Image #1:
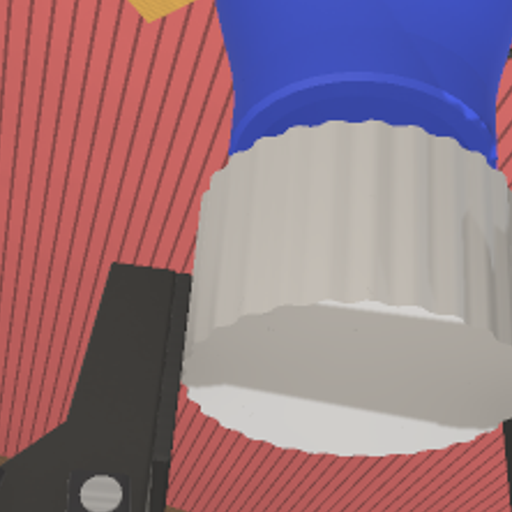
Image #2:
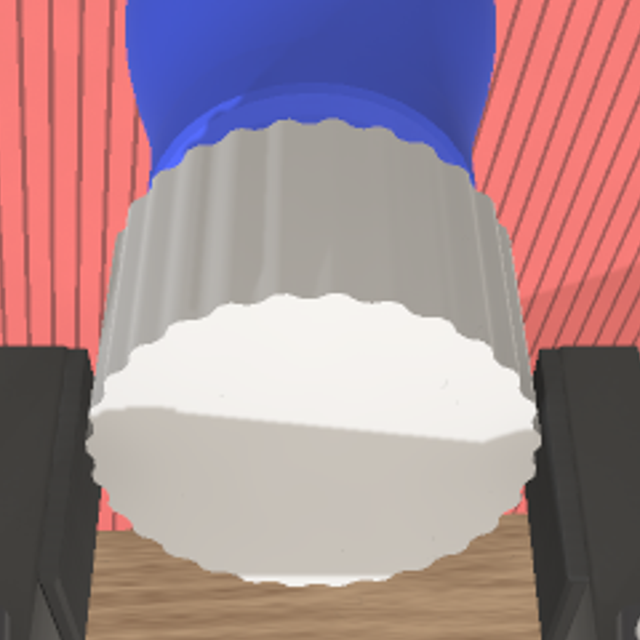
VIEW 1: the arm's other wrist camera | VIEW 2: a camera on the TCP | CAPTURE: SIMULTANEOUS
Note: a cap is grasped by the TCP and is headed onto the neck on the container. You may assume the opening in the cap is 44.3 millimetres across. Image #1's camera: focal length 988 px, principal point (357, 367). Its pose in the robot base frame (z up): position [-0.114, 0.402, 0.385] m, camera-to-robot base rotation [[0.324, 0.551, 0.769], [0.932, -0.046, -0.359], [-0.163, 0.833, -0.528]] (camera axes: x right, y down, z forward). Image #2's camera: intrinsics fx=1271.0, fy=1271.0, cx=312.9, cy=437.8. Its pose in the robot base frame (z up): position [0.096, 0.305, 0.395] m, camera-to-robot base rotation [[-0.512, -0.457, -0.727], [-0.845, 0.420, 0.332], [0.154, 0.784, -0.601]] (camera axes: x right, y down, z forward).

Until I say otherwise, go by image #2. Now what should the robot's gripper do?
It's lined up and straight, so push it straight on.
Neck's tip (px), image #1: (362, 173)
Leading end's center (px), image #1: (360, 228)
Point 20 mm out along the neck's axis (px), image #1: (359, 280)
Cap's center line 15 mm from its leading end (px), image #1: (358, 312)
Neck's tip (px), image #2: (312, 229)
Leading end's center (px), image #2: (313, 286)
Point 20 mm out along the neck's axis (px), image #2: (312, 340)
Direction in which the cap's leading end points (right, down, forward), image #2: [0.00, -0.76, 0.65]
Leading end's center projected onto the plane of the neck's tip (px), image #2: (312, 230)
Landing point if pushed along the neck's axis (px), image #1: (362, 173)
